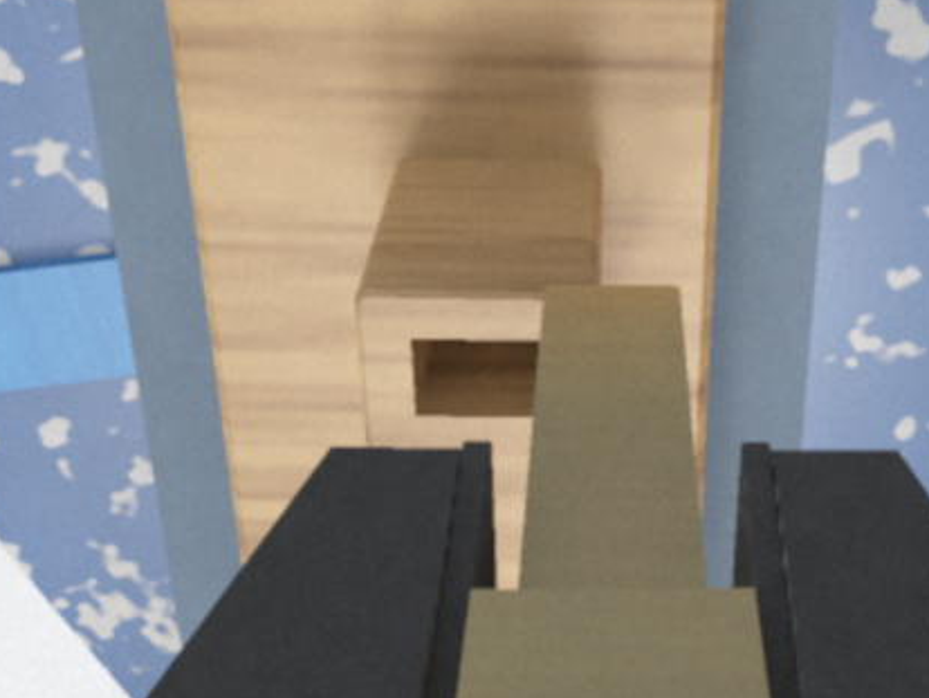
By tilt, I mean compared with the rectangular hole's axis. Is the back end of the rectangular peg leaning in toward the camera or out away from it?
toward
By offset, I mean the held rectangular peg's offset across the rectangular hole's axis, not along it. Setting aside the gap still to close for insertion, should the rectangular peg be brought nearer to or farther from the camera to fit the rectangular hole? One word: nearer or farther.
farther
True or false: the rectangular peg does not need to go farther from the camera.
False
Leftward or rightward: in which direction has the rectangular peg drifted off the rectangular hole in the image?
Rightward
